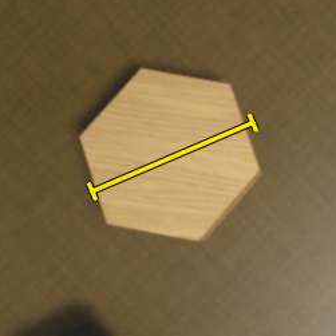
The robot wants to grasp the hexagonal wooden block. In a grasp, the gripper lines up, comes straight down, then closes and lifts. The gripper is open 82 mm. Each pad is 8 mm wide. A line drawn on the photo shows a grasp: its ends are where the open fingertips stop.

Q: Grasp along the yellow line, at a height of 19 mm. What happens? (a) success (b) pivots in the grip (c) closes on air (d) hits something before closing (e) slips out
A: a
